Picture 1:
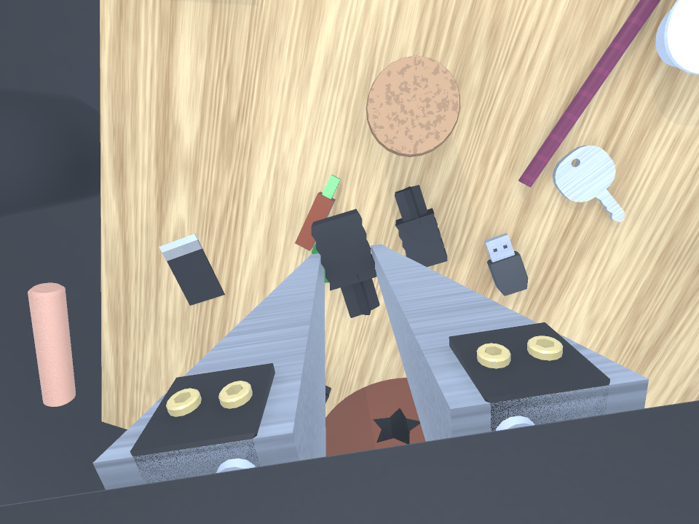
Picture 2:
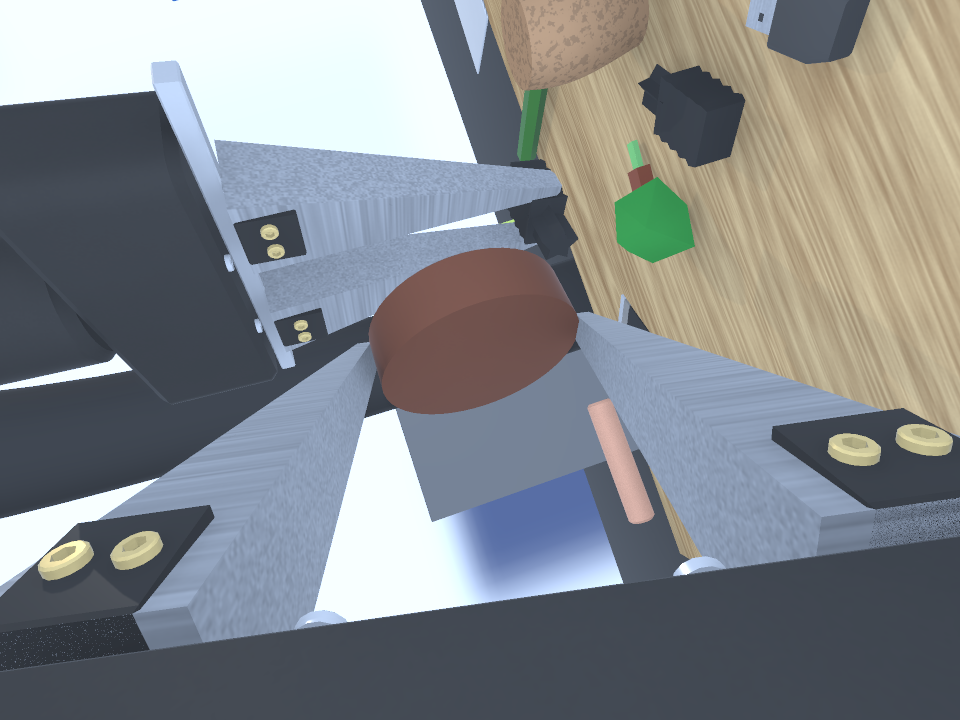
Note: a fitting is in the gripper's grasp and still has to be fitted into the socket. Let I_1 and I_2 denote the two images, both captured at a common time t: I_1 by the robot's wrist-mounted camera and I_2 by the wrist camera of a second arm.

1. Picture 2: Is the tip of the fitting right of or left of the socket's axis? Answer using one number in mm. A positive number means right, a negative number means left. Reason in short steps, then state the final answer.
Tip at (560, 246), socket at (475, 317)
Gap along the axis ≈ 25.3 mm
Pushed straight in, it lands at (589, 298)
Its miss has a component of 110.4 px right
Scale that way ≈ 3.03 px/mm
Offset = 110.4 / 3.03 = 36.4 mm
Answer: 36.4
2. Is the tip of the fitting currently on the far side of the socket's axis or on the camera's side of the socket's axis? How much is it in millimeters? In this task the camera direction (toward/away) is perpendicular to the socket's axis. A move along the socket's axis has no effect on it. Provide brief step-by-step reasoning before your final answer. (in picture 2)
Picture 2: tip at (560, 246), socket at (475, 317)
Picture 1: tip at (363, 310), socket at (396, 426)
Let g be the gap along the axis, d the offset away from picture 2's camera, and s the offset to the right in picture 2
s ≈ 36.4 mm
In picture 2 it looks 12.3 mm out along the axis: 0.84 g - 0.53 d + 0.07 s = 12.3
In picture 1 it looks -5.1 mm across the axis (right is positive): -0.92 d + 0.4 s = -5.1
Solving: g = 25.1 mm, d = 21.4 mm
Answer: 21.4 mm to the far side
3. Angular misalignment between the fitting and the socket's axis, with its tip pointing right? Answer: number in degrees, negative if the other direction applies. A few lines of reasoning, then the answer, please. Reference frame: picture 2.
Tip at (560, 246)
20 mm back along its center line: (541, 213)
If it were straight, that would be at (539, 209)
The difference has a component of 0.3 px right
At about 2.62 px/mm, that's 0.3 / 2.62 = 0.1 mm
Its rear end leans asin(0.1 / 20) = 0° that way
Answer: 0
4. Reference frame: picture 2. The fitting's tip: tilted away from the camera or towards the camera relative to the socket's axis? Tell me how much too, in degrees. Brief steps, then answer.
Tip at (560, 246)
20 mm back along its center line: (541, 213)
If it were straight, that would be at (539, 209)
The difference has a component of 4.2 px away from the camera
At about 1.7 px/mm, that's 4.2 / 1.7 = 2.5 mm
Its rear end leans asin(2.5 / 20) = 7° that way, so its tip points towards the camera
Answer: 7° towards
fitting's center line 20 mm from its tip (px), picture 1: (350, 268)
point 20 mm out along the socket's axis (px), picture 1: (387, 378)
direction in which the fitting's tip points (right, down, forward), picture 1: [0.29, 0.93, 0.25]
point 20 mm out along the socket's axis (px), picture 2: (456, 271)
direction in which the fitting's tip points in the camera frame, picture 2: [0.28, 0.77, -0.57]
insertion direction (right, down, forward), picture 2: [0.33, 0.82, -0.47]
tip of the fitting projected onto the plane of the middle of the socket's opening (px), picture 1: (372, 360)
